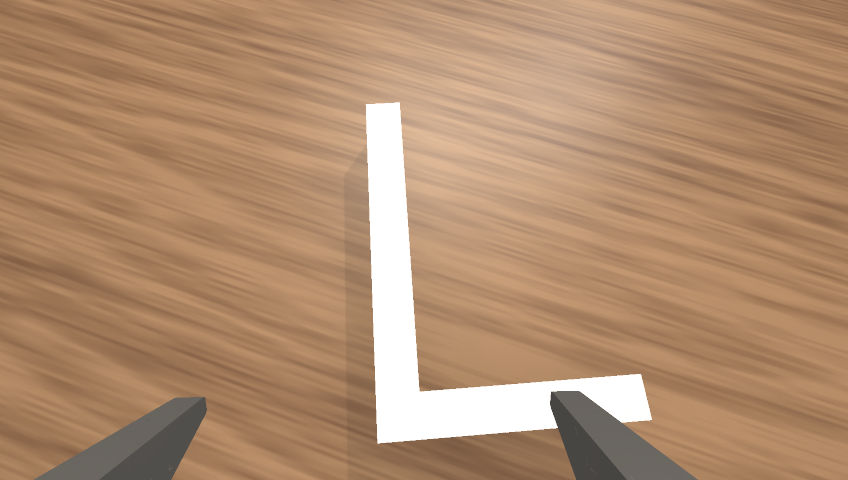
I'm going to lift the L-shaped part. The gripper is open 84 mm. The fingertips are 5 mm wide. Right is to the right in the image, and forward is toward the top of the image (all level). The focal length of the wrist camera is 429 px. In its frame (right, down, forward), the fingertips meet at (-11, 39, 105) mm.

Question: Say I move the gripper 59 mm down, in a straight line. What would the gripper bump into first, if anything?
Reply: The L-shaped part

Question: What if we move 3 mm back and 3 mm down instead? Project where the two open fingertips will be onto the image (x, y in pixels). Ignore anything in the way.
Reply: (208, 418) and (548, 412)

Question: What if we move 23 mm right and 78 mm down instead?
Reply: (349, 402) and (551, 399)

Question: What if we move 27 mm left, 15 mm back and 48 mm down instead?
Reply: (182, 450) and (433, 445)

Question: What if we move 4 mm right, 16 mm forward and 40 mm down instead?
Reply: (278, 354) and (522, 350)

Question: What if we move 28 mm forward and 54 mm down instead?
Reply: (284, 324) and (502, 321)

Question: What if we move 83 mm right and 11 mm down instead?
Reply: (533, 403) and (838, 398)
